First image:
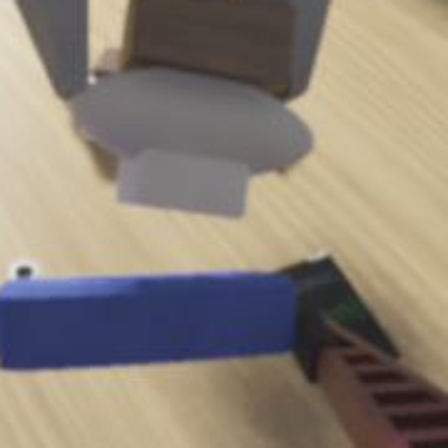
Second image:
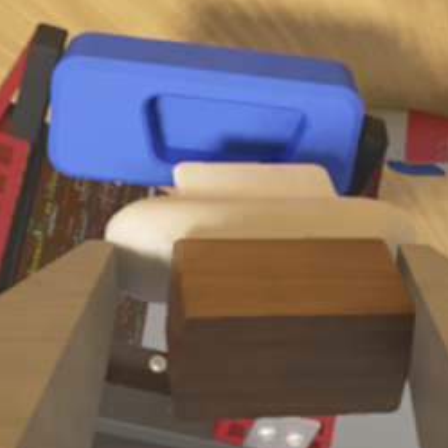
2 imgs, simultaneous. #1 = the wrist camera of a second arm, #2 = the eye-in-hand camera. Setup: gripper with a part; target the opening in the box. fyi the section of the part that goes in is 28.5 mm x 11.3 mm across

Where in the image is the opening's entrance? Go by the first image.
(159, 276)
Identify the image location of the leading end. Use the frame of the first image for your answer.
(184, 211)
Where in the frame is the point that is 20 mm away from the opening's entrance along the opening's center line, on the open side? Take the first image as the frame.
(156, 182)
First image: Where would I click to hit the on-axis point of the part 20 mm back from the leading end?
(195, 117)
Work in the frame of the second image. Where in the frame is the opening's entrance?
(223, 138)
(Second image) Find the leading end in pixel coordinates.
(247, 188)
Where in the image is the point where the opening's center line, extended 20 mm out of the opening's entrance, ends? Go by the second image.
(222, 189)
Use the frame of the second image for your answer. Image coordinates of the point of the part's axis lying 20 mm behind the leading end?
(265, 254)
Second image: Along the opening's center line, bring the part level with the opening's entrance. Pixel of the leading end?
(246, 154)
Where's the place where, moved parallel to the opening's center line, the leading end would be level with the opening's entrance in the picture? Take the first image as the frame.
(185, 276)
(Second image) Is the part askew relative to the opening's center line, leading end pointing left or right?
left
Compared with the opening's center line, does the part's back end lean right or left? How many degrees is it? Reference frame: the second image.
8 degrees right
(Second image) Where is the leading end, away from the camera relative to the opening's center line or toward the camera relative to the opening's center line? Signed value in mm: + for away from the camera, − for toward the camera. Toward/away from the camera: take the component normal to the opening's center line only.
4
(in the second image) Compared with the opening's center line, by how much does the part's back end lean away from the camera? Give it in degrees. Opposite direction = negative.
4
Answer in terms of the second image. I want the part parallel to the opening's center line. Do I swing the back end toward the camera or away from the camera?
toward
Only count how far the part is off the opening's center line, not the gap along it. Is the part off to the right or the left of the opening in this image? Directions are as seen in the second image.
The right
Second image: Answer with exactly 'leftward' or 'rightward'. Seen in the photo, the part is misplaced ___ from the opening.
rightward
